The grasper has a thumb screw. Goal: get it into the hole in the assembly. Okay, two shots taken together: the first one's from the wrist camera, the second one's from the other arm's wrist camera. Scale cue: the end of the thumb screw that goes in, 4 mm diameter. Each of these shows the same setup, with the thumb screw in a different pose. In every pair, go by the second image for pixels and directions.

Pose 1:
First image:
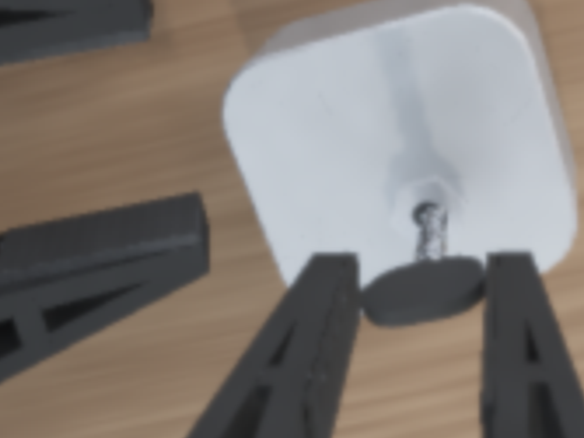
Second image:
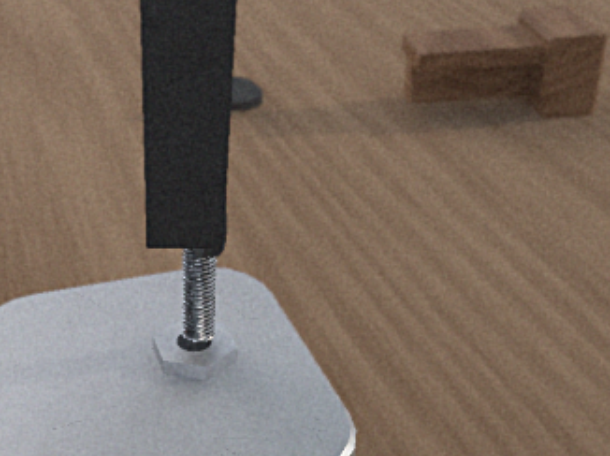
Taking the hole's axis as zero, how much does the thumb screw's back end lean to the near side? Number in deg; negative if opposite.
-2

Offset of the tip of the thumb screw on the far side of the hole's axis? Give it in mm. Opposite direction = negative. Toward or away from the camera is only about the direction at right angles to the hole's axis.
1.1

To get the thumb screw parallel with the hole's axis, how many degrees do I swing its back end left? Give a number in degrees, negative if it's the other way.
2

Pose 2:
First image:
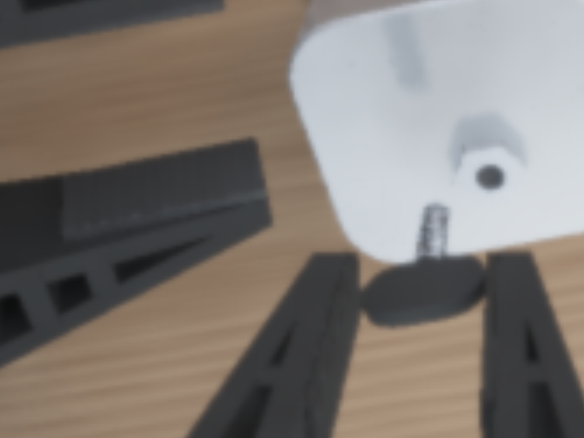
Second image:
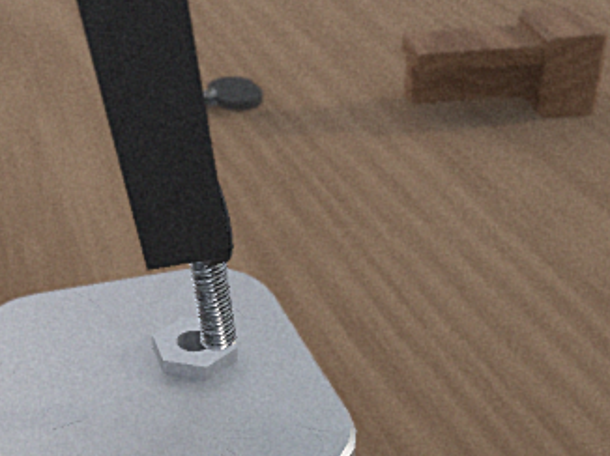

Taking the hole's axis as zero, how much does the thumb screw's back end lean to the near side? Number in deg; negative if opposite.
1

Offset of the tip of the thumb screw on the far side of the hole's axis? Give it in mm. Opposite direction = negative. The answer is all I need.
-6.8

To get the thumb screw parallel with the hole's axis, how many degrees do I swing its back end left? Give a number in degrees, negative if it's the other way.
-6

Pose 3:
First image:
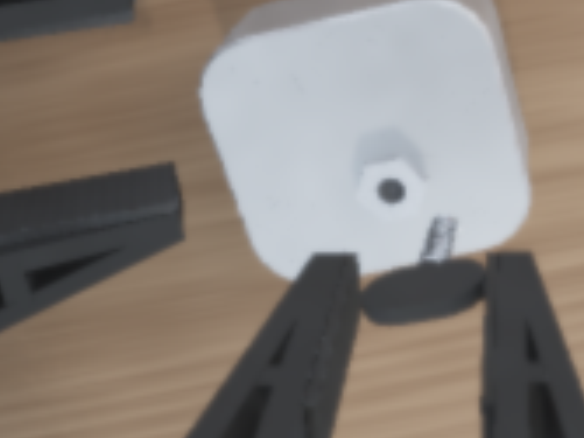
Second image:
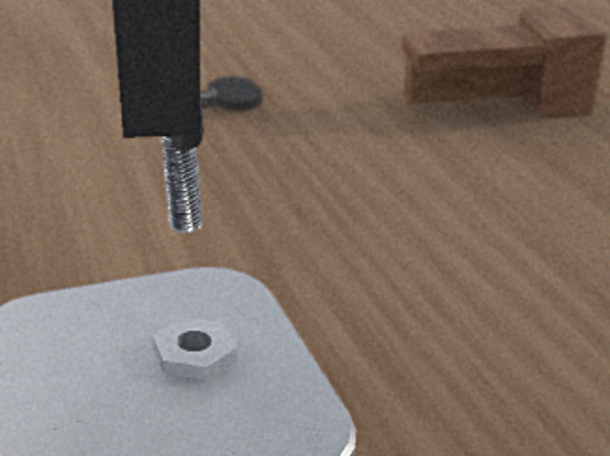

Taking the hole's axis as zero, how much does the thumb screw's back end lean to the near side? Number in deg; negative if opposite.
4

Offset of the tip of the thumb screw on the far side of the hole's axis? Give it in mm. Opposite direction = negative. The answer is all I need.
8.3

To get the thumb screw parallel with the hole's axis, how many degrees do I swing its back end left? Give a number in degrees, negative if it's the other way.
-3
